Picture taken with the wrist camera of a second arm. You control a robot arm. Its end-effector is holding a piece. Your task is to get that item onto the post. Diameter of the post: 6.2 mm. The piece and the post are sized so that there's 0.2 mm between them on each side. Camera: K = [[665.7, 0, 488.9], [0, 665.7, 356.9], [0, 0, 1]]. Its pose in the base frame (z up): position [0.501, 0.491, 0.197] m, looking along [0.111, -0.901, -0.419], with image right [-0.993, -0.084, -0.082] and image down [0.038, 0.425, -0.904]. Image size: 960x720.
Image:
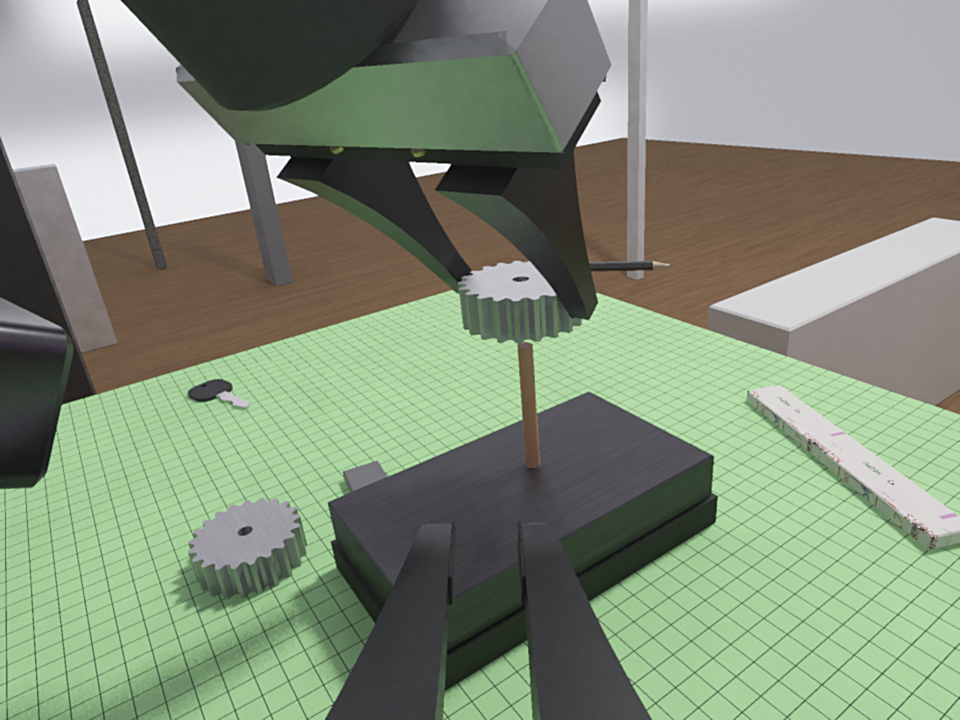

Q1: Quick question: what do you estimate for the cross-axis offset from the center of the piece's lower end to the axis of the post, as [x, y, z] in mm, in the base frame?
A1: [0.0, 0.0, 0.0]
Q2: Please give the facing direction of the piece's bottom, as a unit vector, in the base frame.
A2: [0.00, 0.00, -1.00]
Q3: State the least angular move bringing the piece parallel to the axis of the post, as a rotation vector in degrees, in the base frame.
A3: [0, 0, 0]
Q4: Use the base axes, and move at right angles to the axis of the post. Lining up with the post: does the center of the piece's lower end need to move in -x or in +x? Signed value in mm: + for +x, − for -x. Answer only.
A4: 0.0
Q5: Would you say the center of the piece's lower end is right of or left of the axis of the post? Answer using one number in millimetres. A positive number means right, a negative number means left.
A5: 0.0
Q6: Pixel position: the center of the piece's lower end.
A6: [523, 318]
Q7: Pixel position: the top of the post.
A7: [525, 345]
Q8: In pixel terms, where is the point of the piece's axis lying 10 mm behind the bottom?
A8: [521, 293]
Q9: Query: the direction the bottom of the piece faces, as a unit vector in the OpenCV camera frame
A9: [0.08, 0.90, 0.42]
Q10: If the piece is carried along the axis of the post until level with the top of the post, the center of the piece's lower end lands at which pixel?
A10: [525, 345]
